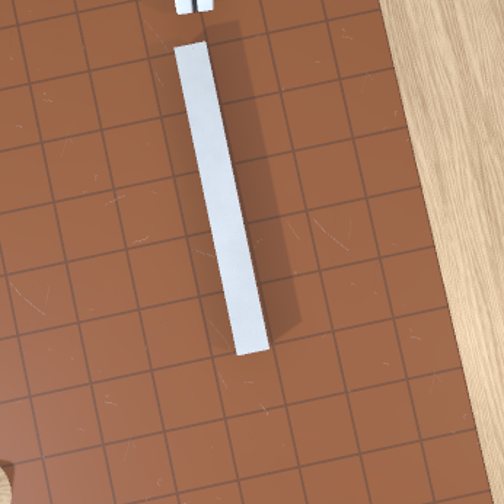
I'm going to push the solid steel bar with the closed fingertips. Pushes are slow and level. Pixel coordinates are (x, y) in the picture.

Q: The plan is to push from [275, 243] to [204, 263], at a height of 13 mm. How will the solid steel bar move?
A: It slides, and turns clockwise by about 25° (seen from above).
